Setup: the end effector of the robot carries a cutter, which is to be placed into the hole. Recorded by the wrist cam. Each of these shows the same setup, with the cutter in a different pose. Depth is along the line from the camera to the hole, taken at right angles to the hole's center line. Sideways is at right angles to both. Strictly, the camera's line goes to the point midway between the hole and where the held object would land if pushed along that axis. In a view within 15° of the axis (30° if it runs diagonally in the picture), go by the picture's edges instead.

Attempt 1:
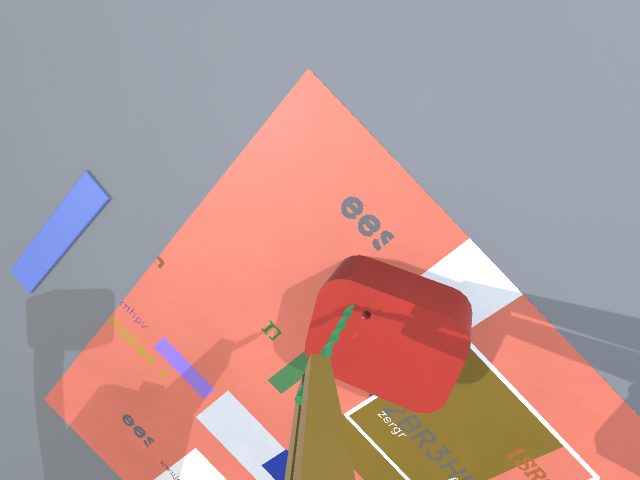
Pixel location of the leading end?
(351, 307)
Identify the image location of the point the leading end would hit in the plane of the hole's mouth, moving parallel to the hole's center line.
(351, 306)

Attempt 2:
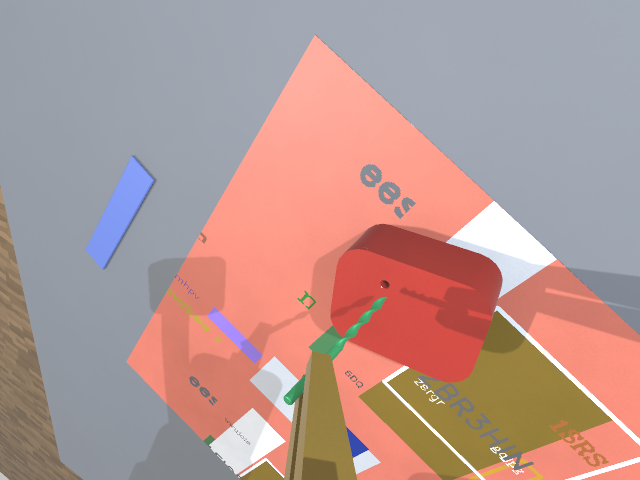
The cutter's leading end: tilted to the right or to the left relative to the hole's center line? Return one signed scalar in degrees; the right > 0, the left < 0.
+6
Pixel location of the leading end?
(383, 298)
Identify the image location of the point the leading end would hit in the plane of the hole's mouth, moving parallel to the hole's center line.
(391, 288)

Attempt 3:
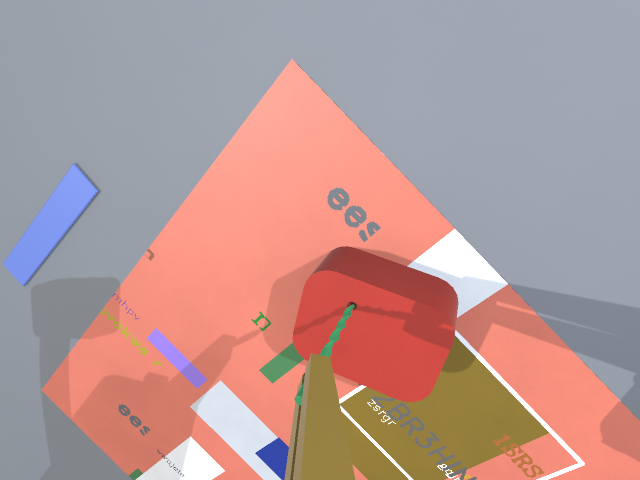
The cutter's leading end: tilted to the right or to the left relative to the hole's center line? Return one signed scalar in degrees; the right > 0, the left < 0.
0
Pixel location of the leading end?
(351, 307)
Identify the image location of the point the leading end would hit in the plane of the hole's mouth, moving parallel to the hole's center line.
(352, 306)

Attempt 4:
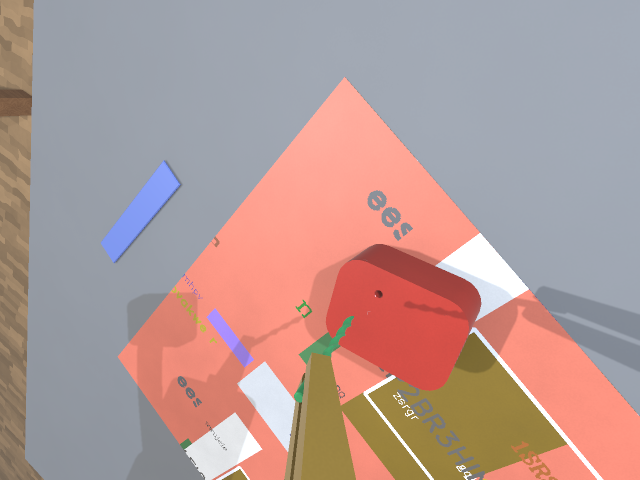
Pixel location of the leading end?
(350, 318)
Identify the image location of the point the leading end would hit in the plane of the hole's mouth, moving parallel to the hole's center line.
(375, 295)
